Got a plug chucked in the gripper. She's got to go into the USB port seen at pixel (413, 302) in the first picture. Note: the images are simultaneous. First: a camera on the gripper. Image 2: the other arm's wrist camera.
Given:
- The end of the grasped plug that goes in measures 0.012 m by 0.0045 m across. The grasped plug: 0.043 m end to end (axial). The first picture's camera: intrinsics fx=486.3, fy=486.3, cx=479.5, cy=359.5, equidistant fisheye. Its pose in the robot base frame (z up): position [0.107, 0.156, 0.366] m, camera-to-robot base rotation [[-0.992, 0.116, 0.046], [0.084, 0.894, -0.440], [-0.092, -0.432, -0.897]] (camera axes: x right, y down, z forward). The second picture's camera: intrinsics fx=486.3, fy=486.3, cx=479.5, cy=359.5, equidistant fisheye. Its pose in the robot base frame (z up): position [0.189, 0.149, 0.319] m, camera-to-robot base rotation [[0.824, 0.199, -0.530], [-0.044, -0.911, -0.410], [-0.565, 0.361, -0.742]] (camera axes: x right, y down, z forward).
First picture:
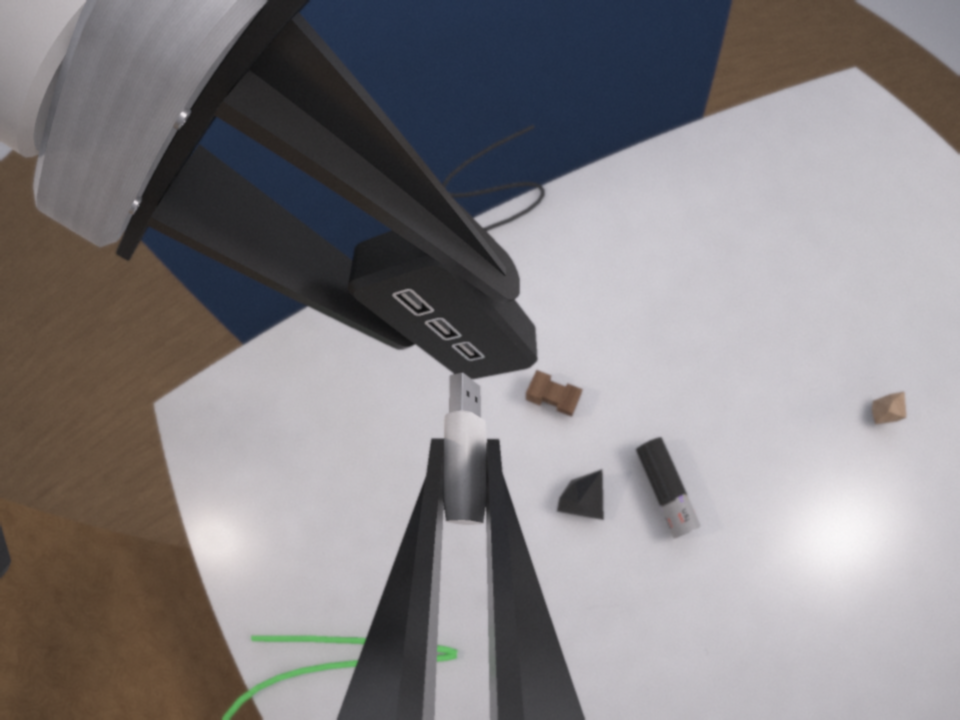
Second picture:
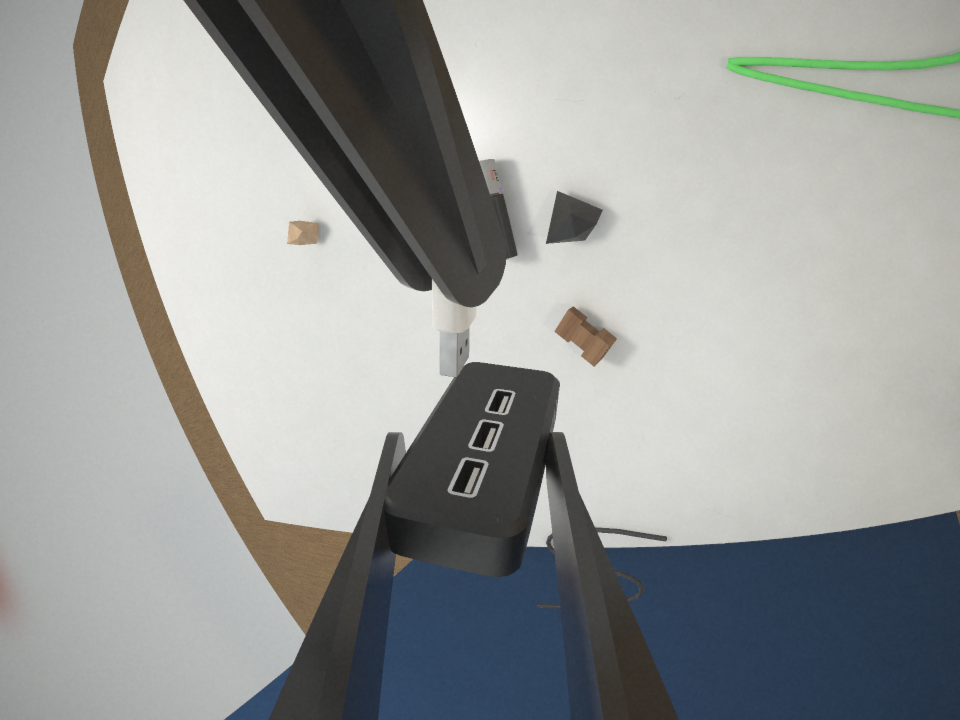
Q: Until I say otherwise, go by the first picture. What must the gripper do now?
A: Move the plug 16 mm left and 11 mm toward the camera. Then push it straight in.
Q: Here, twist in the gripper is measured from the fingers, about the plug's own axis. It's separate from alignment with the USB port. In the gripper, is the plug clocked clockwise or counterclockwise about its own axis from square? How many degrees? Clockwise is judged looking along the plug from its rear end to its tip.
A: Counterclockwise, 28°
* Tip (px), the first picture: (465, 380)
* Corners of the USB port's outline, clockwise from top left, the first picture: (395, 294), (409, 290), (431, 310), (417, 314)
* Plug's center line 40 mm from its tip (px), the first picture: (465, 513)
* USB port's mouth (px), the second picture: (468, 476)
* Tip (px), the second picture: (454, 366)
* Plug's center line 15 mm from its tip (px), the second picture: (455, 310)
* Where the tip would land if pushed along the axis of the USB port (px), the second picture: (454, 431)
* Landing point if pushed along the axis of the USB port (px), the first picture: (466, 322)
